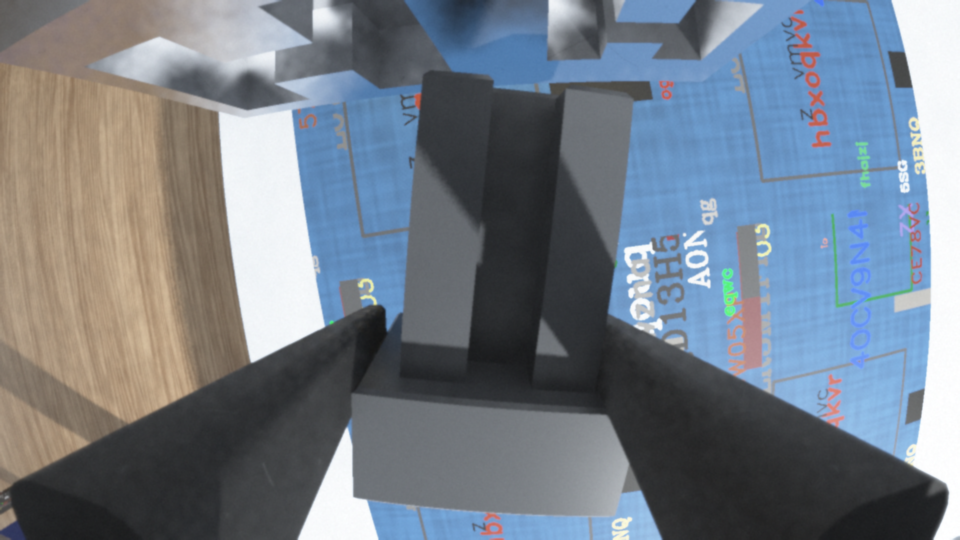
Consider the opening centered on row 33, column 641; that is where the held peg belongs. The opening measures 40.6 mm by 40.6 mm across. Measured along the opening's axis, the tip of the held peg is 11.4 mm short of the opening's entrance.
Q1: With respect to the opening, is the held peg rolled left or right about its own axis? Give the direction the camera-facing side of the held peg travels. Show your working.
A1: Across its tip, its midline runs from [438, 87] to [603, 105]
Matched to the opening, that would run from [439, 88] to [605, 104]
So it's rolled about 7° right
Answer: right
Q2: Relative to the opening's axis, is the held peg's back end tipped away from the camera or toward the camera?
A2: away
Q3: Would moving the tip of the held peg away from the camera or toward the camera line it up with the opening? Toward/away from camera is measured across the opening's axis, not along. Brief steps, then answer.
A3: Tip at [522, 94], opening at [641, 33]
Gap along the axis ≈ 11.4 mm
Pushed straight in, it lands at [518, 47]
Its miss has a component of 7.4 px away from the camera
Scale that way ≈ 1.4 px/mm
Offset = 7.4 / 1.4 = 5.3 mm
Answer: toward
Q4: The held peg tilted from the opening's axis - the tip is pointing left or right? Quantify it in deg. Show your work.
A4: Tip at [522, 94]
50 mm back along its center line: [500, 309]
If it were straight, that would be at [532, 313]
The difference has a component of 33.3 px left
At about 4.26 px/mm, that's 33.3 / 4.26 = 7.8 mm
Its back end leans asin(7.8 / 50) = 9° that way, so its tip points right
Answer: 9° right
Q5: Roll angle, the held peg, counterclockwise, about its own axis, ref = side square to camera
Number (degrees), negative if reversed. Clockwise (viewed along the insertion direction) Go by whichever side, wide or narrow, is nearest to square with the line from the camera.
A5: -4
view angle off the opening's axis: 71°
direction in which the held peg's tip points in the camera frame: [0.10, -0.98, -0.18]
